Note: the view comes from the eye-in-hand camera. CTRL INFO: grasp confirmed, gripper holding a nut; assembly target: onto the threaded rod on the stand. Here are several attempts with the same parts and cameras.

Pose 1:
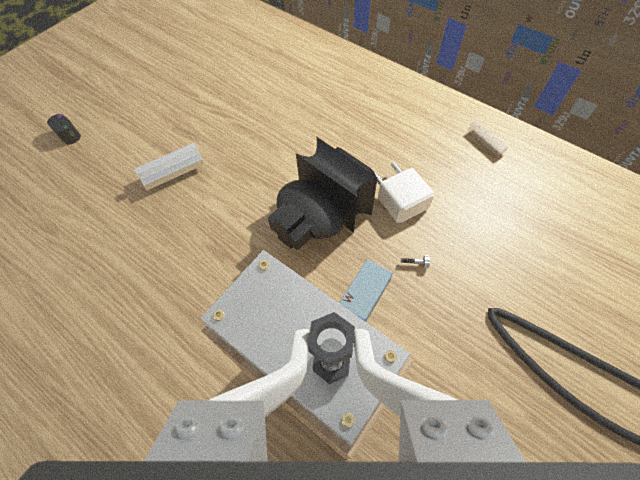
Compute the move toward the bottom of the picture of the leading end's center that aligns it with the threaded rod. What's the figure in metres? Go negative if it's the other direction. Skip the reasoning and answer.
0.000

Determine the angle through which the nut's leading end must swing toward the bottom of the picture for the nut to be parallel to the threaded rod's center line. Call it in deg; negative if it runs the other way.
0

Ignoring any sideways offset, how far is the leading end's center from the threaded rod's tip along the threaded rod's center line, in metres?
Hard to tell when looking along the axis: about 0.006 to 0.020 m. A side view would settle it.

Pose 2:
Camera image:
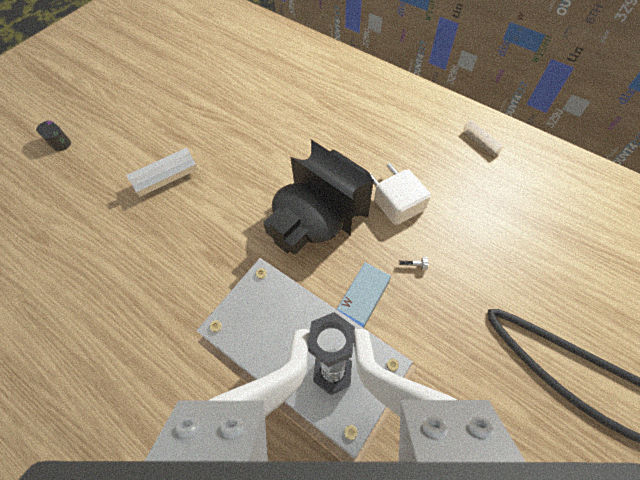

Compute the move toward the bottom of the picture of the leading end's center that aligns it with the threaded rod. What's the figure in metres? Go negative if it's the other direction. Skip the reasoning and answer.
0.004

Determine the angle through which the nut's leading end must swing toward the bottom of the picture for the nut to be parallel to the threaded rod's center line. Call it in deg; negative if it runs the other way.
0

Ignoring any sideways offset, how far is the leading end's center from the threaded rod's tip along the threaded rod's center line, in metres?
Hard to tell when looking along the axis: about 0.004 to 0.018 m. A side view would settle it.

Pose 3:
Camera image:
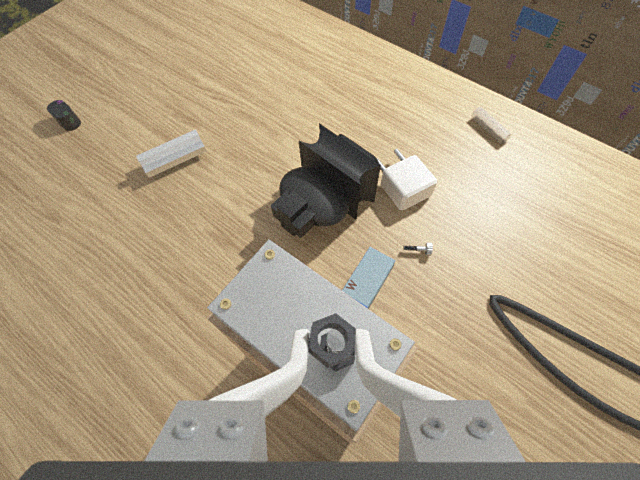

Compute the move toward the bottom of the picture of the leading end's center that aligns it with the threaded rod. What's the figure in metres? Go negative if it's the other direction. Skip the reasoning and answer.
-0.003

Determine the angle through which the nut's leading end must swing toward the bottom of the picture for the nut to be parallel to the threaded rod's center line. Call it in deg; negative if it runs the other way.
0

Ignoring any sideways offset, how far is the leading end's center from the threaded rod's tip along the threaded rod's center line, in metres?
Hard to tell when looking along the axis: about 0.006 to 0.021 m. A side view would settle it.

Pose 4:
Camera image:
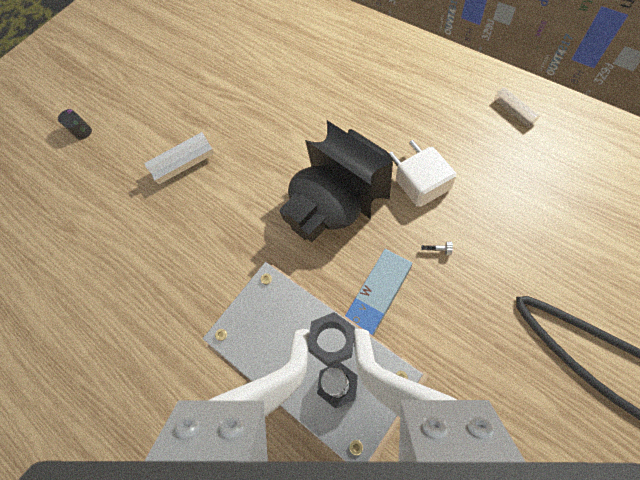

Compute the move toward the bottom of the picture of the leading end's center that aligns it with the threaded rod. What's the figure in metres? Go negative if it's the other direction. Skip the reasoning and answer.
0.011

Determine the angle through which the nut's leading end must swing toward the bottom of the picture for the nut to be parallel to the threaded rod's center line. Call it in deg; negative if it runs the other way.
-5

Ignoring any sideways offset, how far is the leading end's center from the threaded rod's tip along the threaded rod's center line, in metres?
Hard to tell when looking along the axis: about 0.001 to 0.015 m. A side view would settle it.

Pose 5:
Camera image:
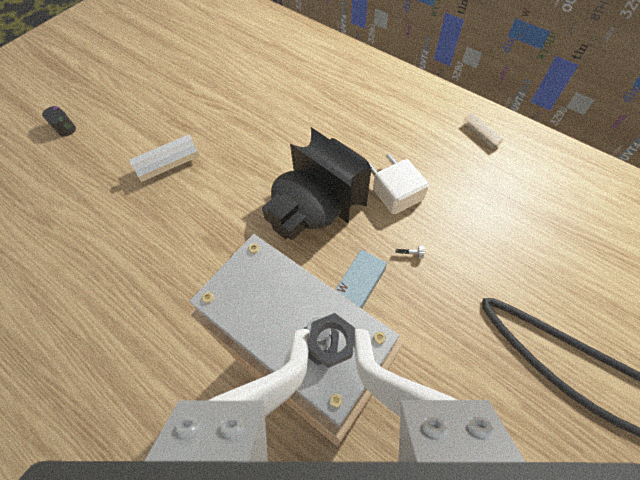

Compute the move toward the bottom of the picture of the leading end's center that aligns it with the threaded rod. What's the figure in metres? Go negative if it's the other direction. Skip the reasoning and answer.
-0.006

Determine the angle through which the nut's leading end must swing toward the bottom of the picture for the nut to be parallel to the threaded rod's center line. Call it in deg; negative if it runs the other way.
2
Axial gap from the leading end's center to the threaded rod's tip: 0.005 m

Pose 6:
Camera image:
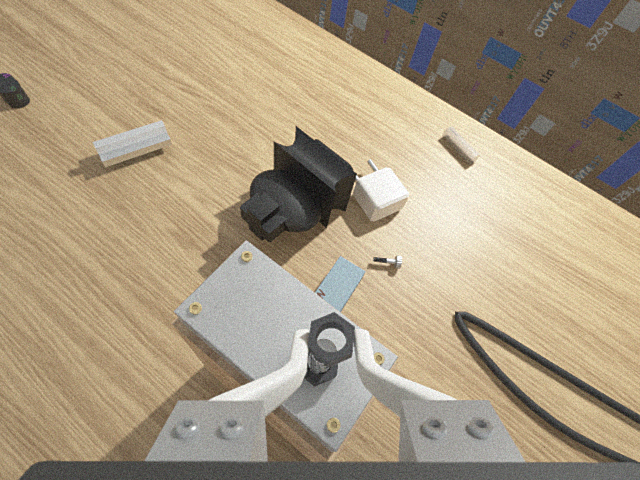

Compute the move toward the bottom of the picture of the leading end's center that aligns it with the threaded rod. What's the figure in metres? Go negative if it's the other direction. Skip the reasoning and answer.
0.002

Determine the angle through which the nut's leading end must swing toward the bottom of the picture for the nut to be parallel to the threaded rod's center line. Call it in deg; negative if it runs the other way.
-1

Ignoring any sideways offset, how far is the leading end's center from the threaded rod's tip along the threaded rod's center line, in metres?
Hard to tell when looking along the axis: about 0.000 to 0.012 m. A side view would settle it.

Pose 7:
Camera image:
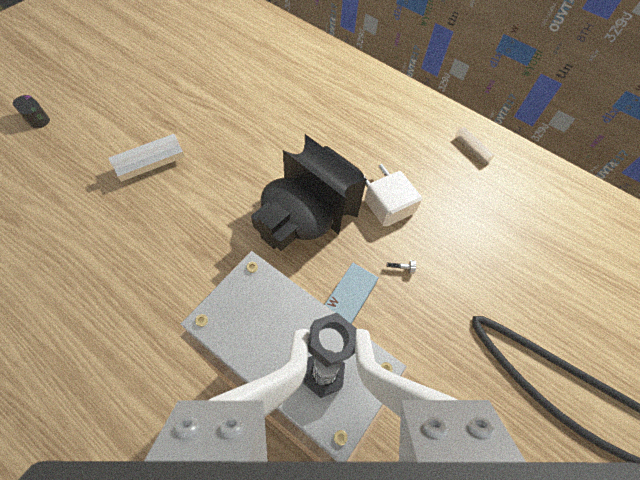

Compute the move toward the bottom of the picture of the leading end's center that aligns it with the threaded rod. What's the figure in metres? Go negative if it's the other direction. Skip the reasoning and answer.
0.006

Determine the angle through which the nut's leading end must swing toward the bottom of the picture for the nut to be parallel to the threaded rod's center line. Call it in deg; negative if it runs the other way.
0

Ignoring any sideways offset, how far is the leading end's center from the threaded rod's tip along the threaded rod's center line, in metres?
Hard to tell when looking along the axis: about 0.000 to 0.011 m. A side view would settle it.

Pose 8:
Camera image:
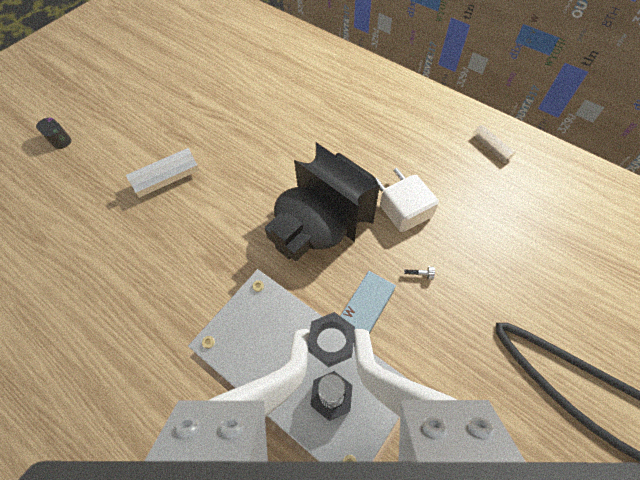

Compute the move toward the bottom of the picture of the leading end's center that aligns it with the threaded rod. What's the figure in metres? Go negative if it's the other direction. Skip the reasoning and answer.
0.013

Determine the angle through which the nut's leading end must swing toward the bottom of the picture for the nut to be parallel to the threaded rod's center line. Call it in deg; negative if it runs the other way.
0

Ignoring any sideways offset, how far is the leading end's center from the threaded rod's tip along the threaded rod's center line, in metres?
Hard to tell when looking along the axis: about 0.000 to 0.011 m. A side view would settle it.
